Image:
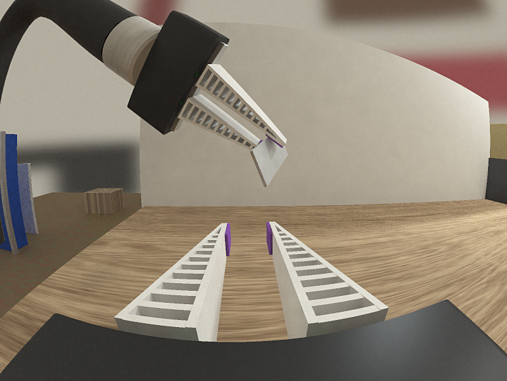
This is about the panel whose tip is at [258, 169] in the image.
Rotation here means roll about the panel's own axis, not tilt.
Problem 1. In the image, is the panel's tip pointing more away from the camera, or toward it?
toward
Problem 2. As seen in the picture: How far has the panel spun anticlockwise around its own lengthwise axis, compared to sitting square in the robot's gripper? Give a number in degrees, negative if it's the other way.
-30.4
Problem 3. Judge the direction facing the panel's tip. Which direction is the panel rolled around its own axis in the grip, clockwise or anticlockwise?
clockwise
